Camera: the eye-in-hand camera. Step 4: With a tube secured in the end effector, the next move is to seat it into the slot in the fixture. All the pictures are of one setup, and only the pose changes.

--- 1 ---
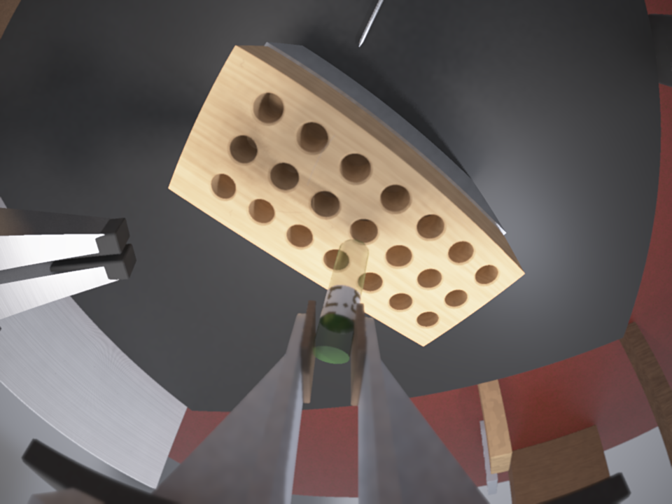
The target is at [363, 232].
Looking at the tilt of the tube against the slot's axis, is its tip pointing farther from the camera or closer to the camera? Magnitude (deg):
10° closer
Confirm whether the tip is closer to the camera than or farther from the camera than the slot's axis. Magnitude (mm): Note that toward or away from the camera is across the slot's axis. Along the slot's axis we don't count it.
0.8 mm closer

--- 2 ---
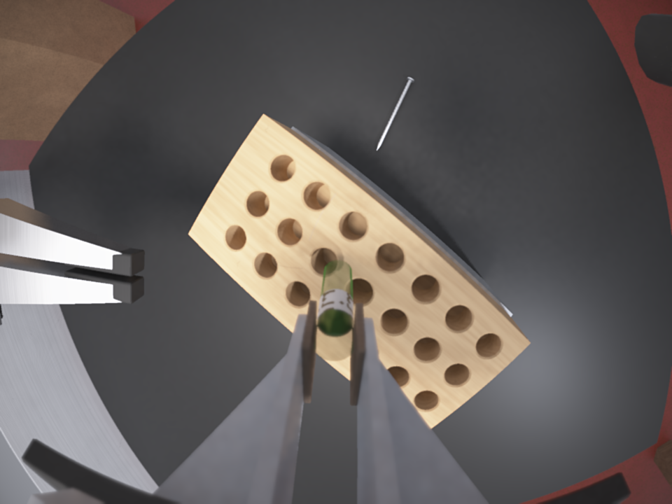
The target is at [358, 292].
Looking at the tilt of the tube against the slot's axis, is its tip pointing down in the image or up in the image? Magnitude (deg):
17° up
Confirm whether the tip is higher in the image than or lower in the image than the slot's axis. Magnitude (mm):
9.1 mm higher

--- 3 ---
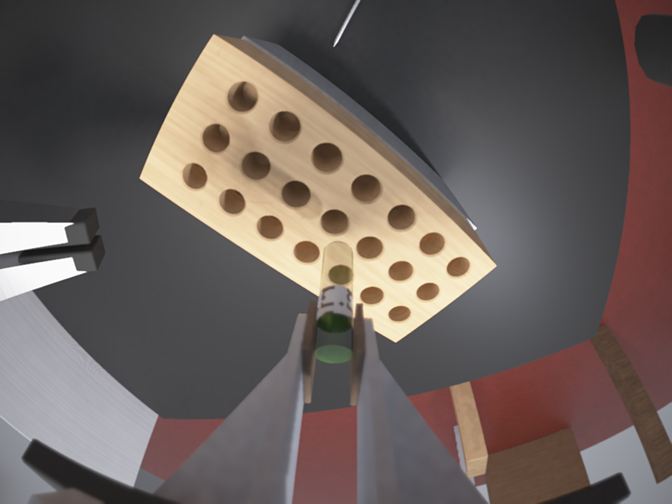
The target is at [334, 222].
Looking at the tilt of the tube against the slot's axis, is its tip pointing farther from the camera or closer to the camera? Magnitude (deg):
9° closer
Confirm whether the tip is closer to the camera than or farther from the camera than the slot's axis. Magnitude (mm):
3.8 mm farther

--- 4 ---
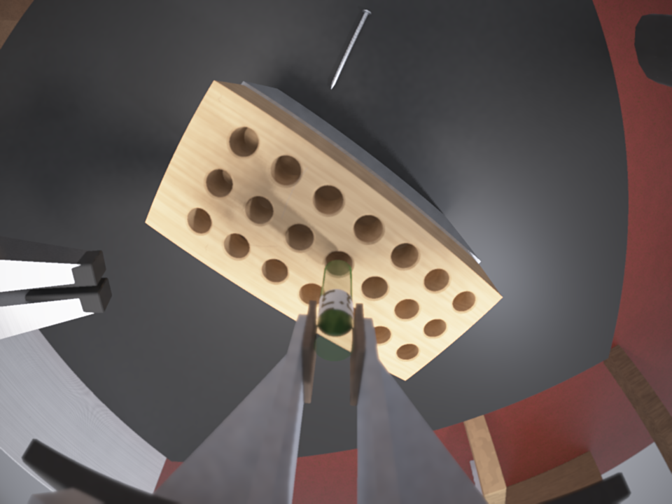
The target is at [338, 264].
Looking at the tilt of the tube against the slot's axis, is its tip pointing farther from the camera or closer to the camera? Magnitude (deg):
0°
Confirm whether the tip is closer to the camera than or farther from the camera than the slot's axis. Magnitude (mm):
0.0 mm

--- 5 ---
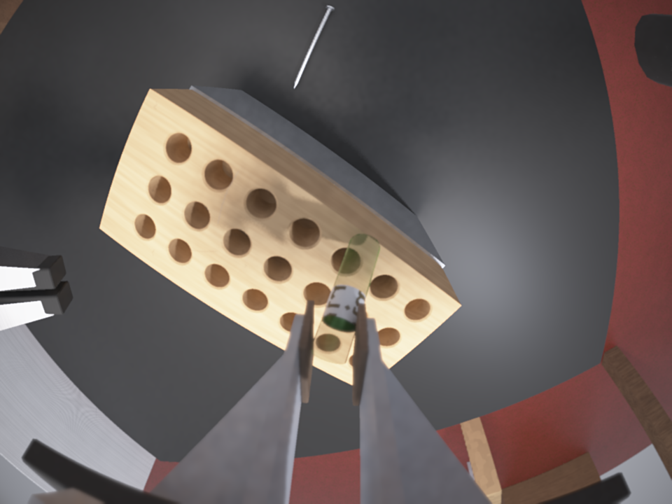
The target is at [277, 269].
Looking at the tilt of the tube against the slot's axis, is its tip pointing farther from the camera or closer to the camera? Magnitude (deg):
30° closer
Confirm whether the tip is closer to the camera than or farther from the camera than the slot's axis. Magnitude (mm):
18.6 mm closer
